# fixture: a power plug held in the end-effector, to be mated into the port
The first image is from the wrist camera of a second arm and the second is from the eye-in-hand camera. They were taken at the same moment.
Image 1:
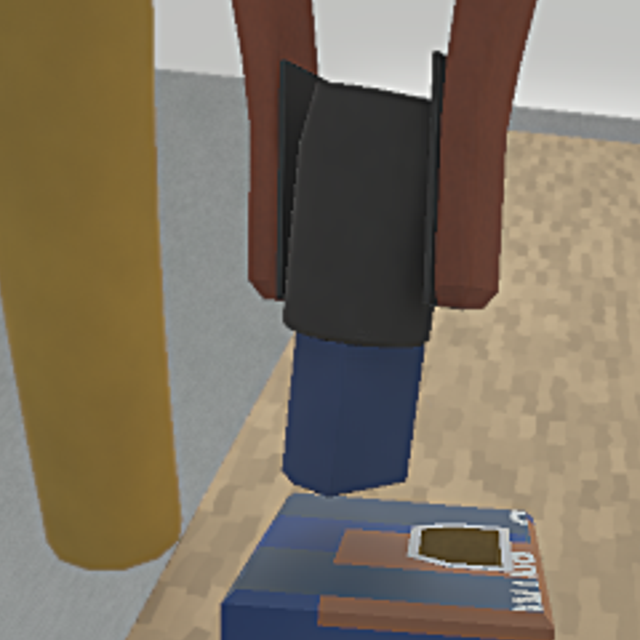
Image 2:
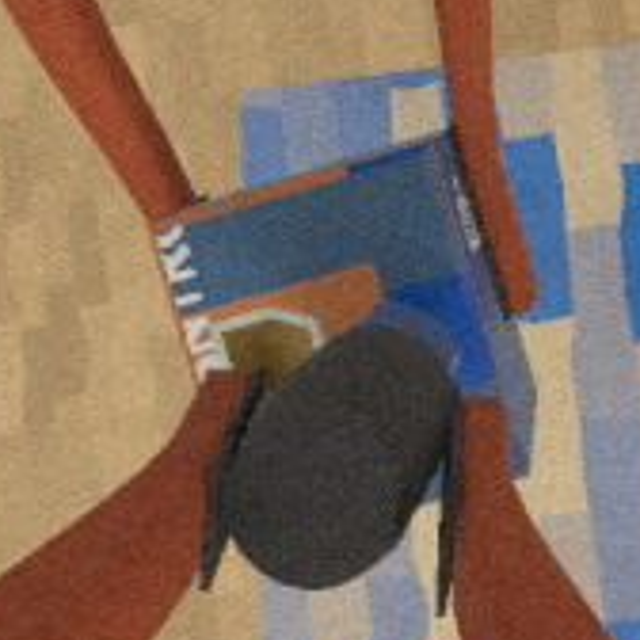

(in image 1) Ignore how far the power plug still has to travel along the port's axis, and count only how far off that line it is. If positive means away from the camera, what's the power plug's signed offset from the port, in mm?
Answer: +2.5 mm
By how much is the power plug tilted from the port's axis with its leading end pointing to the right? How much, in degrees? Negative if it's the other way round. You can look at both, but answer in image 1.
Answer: -4
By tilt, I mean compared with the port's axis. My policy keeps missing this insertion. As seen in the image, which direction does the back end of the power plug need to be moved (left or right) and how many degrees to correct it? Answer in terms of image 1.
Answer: Left, 4 degrees
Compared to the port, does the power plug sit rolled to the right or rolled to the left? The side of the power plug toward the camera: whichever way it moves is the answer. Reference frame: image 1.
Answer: left
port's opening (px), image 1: (460, 545)
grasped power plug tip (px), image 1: (339, 479)
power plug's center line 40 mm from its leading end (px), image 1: (383, 109)
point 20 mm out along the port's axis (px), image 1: (475, 372)
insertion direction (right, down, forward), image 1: [-0.09, 0.95, 0.30]
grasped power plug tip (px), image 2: (406, 373)
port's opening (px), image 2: (279, 381)
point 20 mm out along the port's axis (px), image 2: (238, 426)
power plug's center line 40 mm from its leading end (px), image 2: (314, 491)
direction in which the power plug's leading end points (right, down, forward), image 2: [0.14, -0.07, 0.99]
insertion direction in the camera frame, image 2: [0.07, -0.05, 1.00]
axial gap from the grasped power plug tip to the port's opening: 6.1 mm
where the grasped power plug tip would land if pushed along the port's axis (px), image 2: (412, 361)
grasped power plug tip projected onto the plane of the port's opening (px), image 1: (336, 530)
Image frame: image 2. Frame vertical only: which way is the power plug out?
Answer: Toward the top
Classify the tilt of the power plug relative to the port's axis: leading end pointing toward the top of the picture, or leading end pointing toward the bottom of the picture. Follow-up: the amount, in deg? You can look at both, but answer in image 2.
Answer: up, 1 deg
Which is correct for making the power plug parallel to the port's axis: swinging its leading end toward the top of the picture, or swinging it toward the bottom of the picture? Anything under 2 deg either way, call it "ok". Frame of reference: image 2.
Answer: ok
